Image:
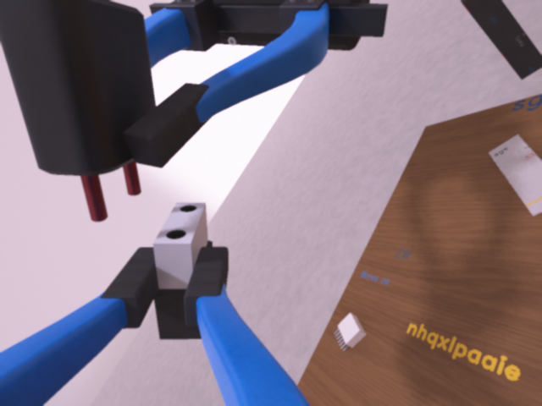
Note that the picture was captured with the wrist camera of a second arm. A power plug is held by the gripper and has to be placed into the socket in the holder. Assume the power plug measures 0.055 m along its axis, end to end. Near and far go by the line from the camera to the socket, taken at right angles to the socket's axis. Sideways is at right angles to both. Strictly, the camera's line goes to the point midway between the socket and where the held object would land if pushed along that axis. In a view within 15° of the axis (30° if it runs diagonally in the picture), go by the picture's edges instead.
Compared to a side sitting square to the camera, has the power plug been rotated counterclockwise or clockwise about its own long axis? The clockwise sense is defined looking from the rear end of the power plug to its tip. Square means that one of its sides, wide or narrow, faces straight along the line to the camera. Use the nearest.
Clockwise
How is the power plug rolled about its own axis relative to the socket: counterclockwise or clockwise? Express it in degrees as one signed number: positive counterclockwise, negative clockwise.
-10
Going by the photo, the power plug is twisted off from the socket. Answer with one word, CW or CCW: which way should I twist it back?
CCW
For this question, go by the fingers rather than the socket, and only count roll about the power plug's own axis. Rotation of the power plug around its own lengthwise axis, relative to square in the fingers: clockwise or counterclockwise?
Counterclockwise
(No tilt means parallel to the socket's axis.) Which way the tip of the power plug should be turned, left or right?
It should be turned to the left.
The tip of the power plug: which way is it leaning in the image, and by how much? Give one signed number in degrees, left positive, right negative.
-2°
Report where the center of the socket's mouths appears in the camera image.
[182, 220]
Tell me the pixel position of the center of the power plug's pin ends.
[118, 205]
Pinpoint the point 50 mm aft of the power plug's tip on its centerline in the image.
[81, 23]
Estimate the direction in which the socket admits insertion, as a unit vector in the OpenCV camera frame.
[-0.03, 0.92, 0.39]
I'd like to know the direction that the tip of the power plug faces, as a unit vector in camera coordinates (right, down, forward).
[0.00, 0.92, 0.39]
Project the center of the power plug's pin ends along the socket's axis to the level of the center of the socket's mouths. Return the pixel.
[122, 228]
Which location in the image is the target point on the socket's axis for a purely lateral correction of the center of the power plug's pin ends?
[180, 199]
